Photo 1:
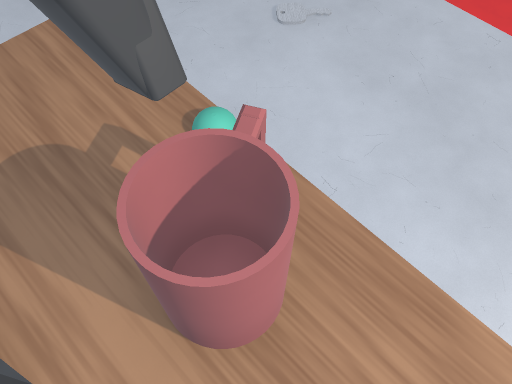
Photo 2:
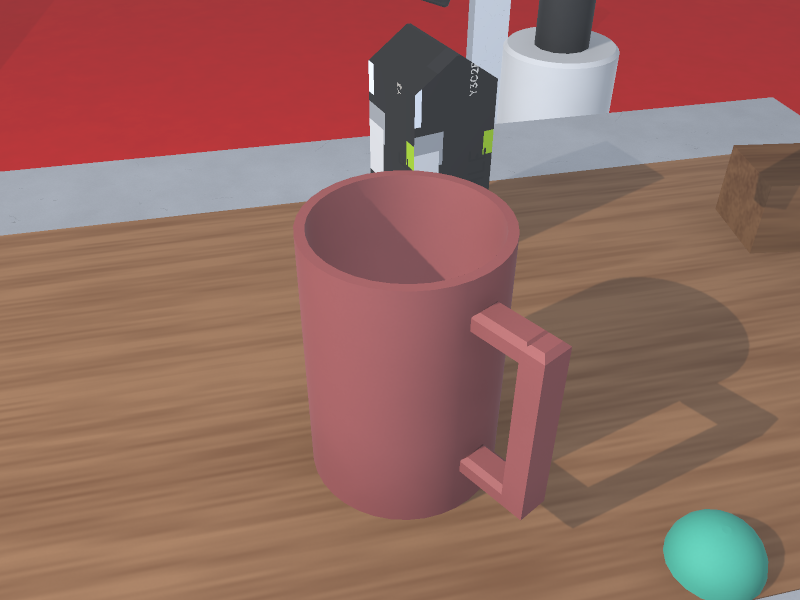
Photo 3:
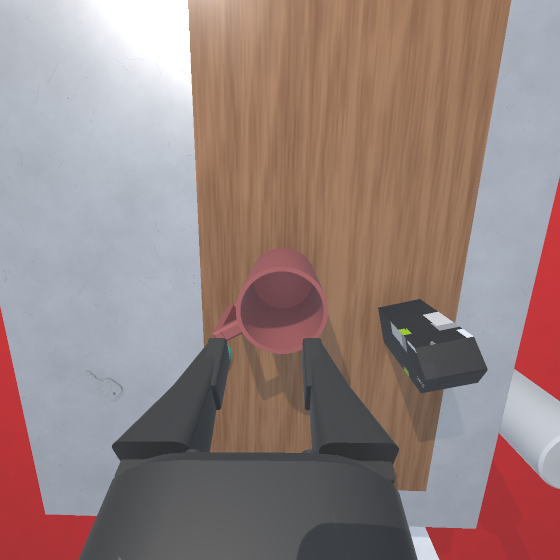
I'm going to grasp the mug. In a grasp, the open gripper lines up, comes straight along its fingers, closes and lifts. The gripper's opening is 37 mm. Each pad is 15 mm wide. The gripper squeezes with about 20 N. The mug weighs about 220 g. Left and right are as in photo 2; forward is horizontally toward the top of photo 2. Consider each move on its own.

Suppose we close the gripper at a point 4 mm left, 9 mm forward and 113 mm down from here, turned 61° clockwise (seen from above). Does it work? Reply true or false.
false

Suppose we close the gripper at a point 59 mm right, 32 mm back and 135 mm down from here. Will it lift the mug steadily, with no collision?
No

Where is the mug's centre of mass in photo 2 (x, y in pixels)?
(417, 368)

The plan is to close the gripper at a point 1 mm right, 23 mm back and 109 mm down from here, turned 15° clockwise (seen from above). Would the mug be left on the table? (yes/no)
no

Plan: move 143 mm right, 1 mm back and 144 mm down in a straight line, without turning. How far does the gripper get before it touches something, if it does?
All the way

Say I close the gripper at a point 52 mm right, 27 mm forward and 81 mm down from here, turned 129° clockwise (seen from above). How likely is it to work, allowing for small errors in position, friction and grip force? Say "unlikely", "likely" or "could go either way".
unlikely

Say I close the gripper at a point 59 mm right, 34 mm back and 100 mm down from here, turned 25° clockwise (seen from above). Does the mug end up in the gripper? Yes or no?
No

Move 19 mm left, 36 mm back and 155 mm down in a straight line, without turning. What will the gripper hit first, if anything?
The mug

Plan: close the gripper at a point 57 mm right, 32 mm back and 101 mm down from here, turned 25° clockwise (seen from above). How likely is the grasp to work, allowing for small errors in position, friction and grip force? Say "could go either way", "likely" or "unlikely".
unlikely

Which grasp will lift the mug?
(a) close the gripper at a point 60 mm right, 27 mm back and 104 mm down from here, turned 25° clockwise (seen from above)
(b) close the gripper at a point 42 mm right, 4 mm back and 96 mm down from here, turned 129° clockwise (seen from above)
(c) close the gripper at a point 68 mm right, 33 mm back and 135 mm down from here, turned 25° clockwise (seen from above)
(b)

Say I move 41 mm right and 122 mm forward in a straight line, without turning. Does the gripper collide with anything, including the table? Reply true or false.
false

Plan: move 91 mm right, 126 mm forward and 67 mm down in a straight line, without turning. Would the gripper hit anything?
No.
